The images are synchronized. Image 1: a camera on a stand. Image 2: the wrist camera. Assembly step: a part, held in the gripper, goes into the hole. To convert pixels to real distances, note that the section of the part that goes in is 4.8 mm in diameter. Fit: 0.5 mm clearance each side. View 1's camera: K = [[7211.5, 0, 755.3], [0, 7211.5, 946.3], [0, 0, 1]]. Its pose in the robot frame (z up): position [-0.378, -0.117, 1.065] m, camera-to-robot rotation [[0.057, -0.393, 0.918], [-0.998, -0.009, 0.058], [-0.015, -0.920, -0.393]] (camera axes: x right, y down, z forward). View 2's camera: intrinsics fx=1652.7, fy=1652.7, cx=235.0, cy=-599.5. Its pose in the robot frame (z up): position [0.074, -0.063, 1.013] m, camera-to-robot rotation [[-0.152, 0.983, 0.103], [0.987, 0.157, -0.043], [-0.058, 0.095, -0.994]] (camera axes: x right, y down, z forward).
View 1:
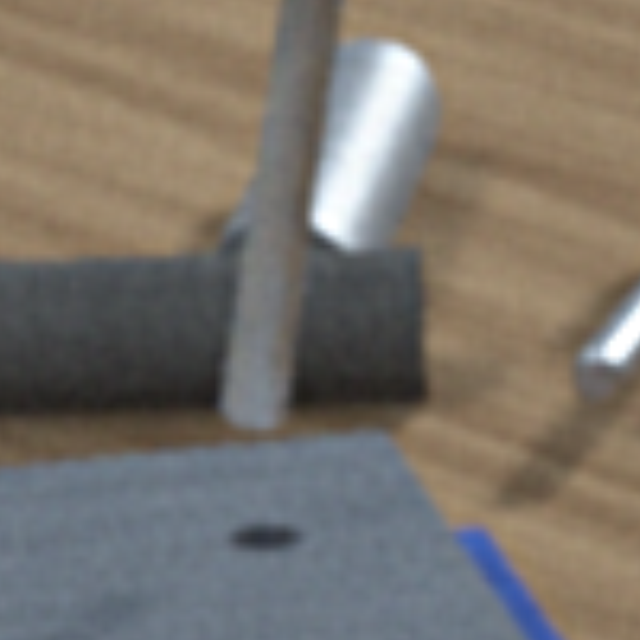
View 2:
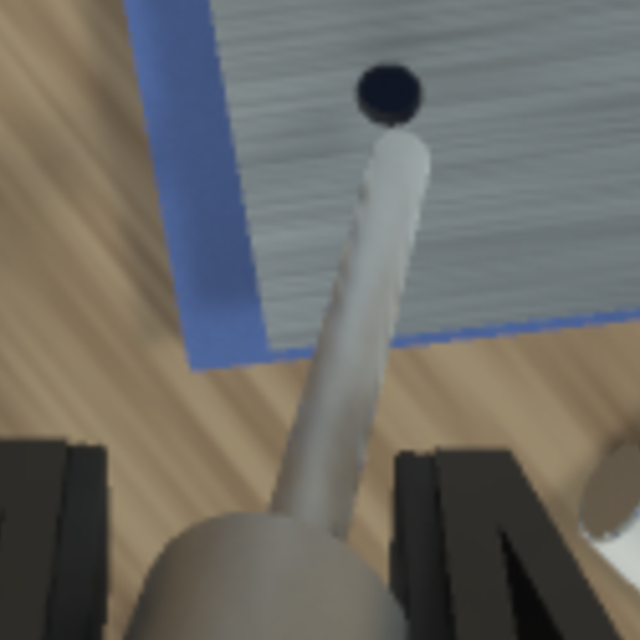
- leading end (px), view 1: (251, 420)
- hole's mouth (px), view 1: (266, 537)
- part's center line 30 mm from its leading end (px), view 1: (306, 46)
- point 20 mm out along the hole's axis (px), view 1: (255, 291)
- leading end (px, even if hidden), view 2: (402, 155)
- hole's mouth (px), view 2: (389, 94)
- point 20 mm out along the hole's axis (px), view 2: (398, 230)
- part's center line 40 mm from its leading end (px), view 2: (307, 521)
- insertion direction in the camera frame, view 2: [0.06, -0.09, 0.99]
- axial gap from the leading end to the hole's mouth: 9.6 mm
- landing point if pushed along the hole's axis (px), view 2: (397, 94)
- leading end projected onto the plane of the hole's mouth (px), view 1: (257, 537)

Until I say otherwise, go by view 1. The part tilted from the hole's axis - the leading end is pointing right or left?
left

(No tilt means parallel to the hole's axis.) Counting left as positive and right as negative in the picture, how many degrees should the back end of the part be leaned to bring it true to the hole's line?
10°
